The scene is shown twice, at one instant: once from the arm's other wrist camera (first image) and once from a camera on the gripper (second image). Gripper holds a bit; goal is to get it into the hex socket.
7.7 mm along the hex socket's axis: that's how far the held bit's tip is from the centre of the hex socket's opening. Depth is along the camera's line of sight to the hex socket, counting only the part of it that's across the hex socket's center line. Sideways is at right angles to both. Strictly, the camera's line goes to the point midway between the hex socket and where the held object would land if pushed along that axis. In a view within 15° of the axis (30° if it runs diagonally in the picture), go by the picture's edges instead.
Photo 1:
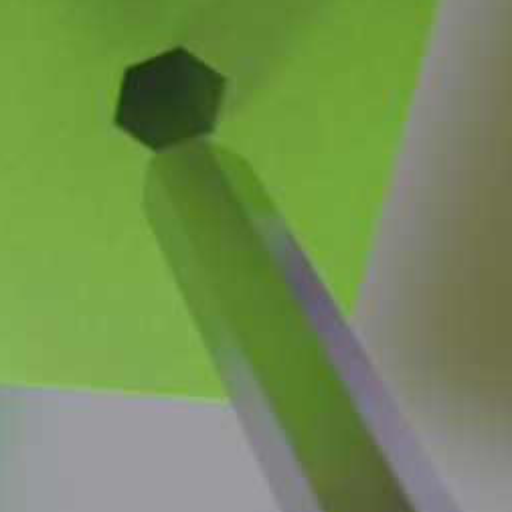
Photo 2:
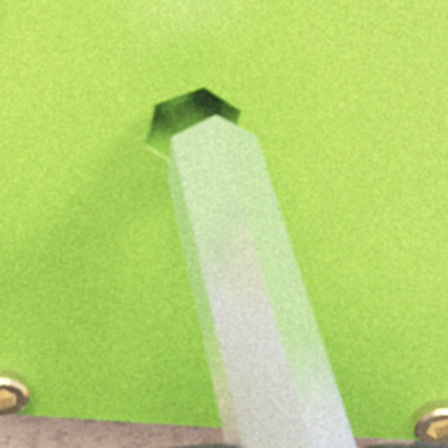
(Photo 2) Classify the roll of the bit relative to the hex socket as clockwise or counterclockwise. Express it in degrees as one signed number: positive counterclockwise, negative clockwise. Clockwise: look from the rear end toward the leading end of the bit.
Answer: 6

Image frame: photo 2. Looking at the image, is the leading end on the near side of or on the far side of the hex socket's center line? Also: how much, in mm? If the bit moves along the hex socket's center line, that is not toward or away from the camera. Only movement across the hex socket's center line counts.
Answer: near side, 2.9 mm

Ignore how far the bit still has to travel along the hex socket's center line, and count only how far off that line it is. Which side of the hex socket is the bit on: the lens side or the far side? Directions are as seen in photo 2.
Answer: the lens side

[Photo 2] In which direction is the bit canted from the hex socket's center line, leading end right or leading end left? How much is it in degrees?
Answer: left, 3 degrees

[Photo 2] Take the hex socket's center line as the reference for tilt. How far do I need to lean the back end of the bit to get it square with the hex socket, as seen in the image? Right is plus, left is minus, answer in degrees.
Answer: -3°

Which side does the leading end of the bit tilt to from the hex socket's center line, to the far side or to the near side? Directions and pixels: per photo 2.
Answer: far side

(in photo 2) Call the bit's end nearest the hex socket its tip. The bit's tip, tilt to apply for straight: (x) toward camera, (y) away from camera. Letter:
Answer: x
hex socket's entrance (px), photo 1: x=170, y=99
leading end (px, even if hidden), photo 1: x=192, y=180
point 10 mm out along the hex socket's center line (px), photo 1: x=213, y=158
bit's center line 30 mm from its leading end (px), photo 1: x=344, y=467
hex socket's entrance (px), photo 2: x=193, y=129
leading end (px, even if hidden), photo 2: x=210, y=153
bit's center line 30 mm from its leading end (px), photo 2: x=272, y=382
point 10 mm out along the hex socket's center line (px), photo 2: x=204, y=196
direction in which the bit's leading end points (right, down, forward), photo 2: [-0.04, -0.67, 0.74]
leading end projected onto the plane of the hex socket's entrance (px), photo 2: x=201, y=103
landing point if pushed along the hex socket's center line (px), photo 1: x=160, y=134
